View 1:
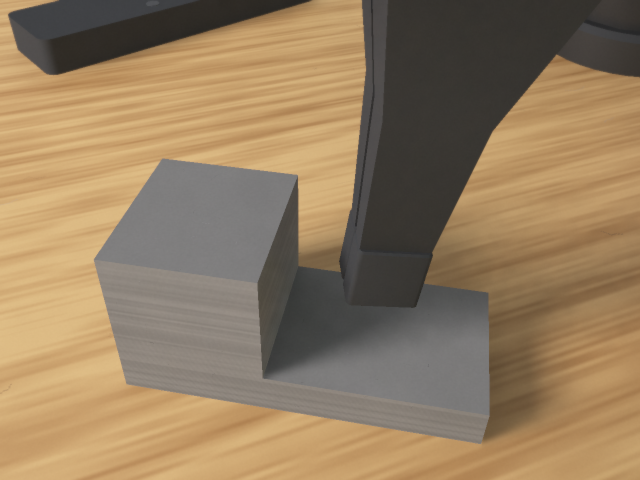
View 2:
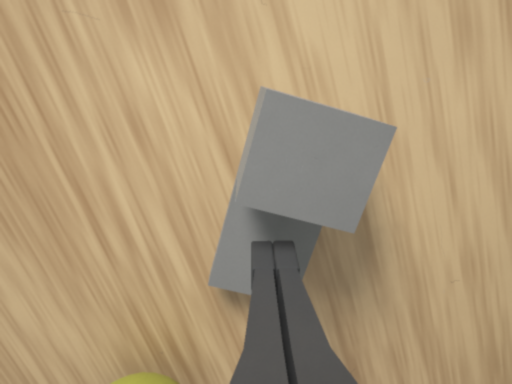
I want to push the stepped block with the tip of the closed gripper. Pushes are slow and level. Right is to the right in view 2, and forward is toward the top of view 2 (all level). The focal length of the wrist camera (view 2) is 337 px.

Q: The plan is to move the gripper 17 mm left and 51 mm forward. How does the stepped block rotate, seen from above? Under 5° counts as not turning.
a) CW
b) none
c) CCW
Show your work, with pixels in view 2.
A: The push goes from [271, 258] to [226, 137].
In view 2, it goes mostly up.
The center of mass is at [290, 180]. Projected to the push's height, it's at [294, 189].
The push's line passes left of the center of mass.
Pushing up, left of the center of mass, turns it clockwise.
Answer: a
